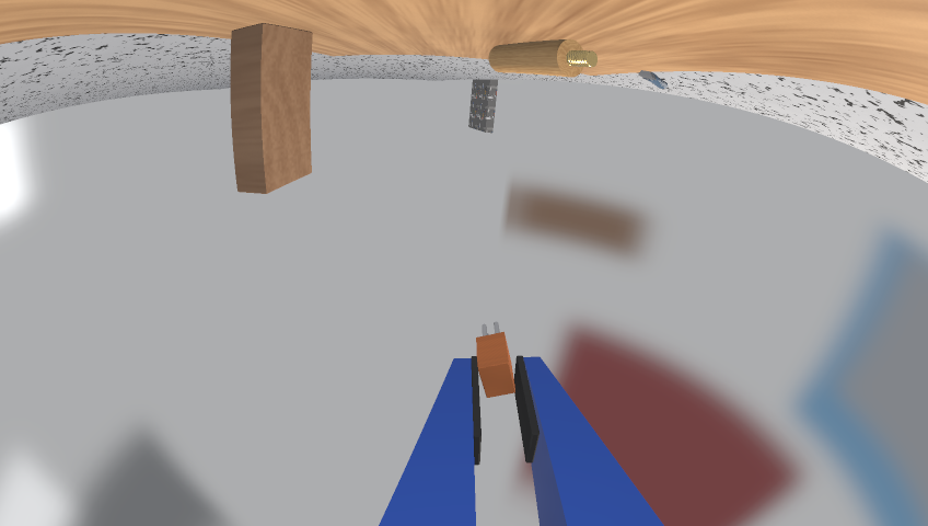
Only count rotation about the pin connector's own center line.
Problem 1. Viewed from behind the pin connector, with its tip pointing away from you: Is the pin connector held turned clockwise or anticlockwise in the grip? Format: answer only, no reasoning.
anticlockwise
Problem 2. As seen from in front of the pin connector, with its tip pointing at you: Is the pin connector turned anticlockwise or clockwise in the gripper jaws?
clockwise
